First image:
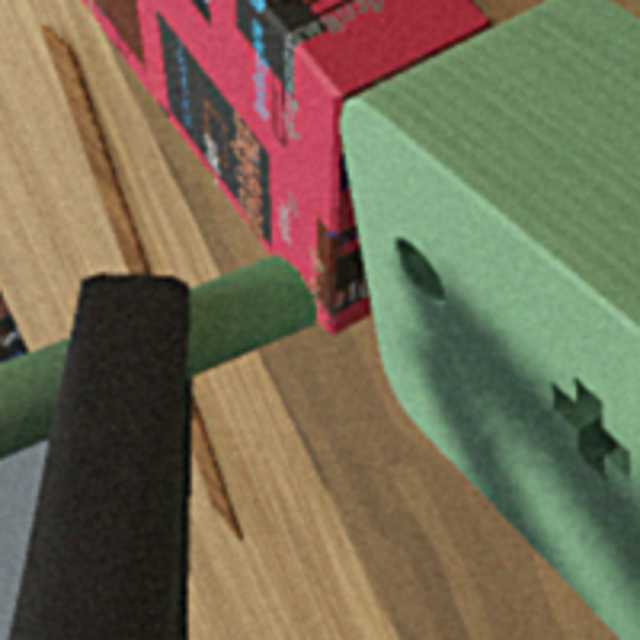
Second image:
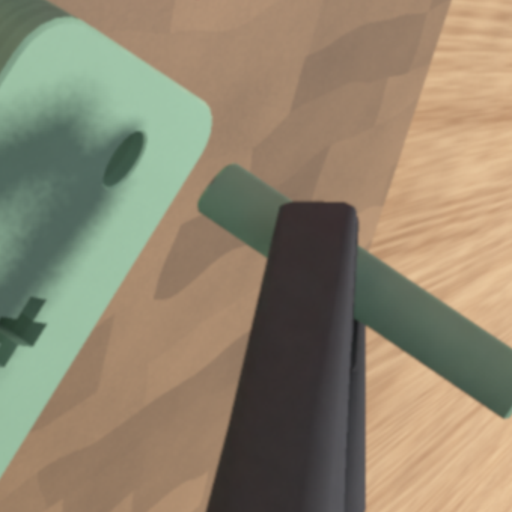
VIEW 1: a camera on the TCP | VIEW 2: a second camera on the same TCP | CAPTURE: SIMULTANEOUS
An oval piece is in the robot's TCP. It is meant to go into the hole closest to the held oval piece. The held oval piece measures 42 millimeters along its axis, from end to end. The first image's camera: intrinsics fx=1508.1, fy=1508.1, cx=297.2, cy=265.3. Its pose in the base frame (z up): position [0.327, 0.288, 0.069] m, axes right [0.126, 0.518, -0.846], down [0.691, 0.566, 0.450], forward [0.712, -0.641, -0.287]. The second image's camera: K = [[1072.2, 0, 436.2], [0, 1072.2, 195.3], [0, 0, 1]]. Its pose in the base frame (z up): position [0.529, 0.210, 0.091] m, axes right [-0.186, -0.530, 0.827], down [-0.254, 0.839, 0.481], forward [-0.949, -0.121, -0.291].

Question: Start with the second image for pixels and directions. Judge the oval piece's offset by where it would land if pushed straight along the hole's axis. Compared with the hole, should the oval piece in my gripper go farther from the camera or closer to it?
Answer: It should go closer to the camera.

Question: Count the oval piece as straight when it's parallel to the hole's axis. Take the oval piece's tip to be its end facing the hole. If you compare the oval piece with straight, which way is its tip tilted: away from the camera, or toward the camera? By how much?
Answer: Toward the camera, 10 degrees

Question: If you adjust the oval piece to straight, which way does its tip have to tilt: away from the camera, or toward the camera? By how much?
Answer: Away from the camera, 10 degrees

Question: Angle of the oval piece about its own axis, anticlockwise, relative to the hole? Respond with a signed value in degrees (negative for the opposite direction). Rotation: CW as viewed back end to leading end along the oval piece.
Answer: -21

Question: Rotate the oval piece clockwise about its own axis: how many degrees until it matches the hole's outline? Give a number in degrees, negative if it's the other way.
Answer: -21

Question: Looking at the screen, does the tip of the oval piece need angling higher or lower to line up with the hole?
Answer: Lower

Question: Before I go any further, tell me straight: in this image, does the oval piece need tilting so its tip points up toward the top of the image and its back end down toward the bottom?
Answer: No

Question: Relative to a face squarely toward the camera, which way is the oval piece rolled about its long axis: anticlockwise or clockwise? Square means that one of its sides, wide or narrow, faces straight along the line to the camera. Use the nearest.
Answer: clockwise
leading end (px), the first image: (297, 288)
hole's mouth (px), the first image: (418, 270)
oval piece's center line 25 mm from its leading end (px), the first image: (25, 401)
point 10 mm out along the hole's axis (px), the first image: (320, 324)
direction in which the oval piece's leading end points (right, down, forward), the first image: [0.84, -0.34, 0.43]
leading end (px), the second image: (214, 185)
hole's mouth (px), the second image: (125, 160)
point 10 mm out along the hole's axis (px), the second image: (191, 202)
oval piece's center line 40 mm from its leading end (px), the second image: (509, 384)
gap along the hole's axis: 10 mm
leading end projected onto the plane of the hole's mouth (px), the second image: (147, 143)
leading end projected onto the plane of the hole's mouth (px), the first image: (397, 234)

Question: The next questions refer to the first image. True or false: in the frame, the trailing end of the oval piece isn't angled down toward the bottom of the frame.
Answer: True

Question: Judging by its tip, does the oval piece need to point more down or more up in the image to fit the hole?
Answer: up
